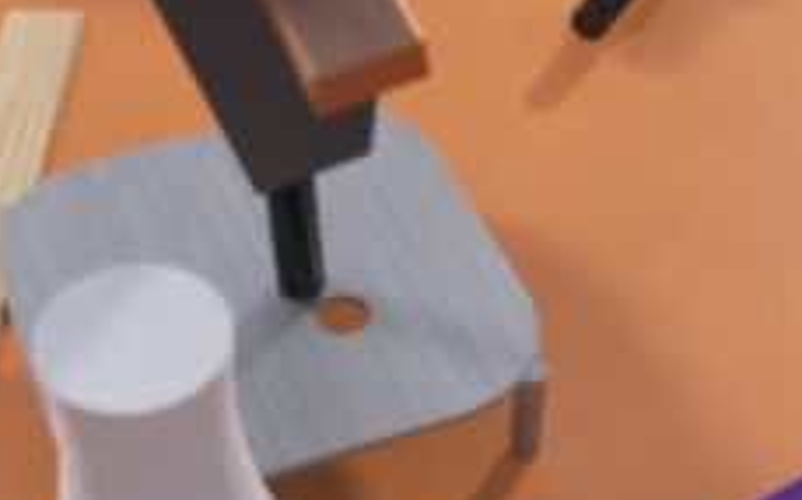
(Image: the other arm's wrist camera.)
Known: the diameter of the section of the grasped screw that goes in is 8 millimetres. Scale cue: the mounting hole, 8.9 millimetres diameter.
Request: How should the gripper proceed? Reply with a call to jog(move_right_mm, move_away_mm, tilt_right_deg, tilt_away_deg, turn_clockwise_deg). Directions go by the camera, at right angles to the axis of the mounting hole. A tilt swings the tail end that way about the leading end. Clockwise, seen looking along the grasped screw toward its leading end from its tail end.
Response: jog(6.3, -6.0, 3, -6, 0)
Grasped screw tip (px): (301, 287)
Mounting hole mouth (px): (343, 314)
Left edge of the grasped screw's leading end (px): (277, 289)
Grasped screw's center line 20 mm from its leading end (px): (289, 186)
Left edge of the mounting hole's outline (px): (315, 316)
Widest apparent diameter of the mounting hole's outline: 56 px
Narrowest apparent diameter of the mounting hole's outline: 40 px
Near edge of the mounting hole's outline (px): (344, 335)

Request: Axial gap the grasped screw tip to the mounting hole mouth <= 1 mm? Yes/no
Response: Yes
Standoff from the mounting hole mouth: 0.05 cm
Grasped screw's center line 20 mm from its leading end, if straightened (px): (296, 194)
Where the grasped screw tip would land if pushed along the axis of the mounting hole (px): (301, 289)
